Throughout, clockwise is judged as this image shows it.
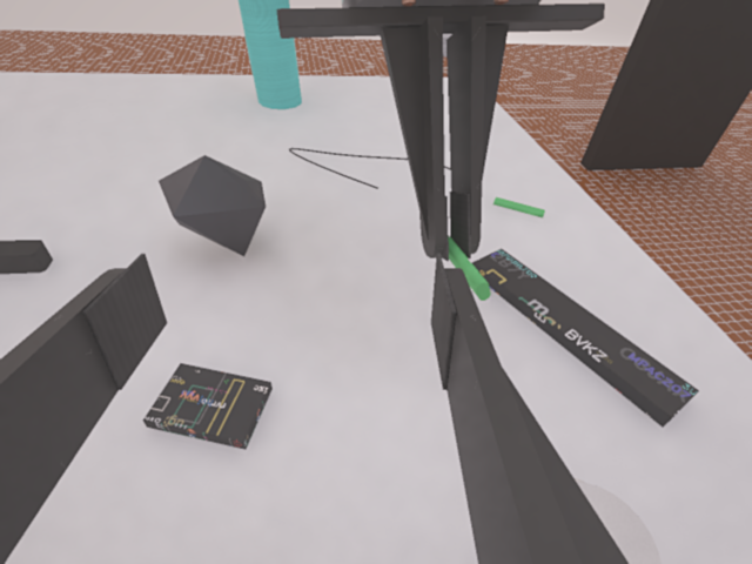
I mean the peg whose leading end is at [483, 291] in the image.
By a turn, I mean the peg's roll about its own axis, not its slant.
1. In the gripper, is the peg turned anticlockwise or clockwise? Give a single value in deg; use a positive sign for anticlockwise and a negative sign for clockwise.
23
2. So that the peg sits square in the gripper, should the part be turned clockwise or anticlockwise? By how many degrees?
23° clockwise
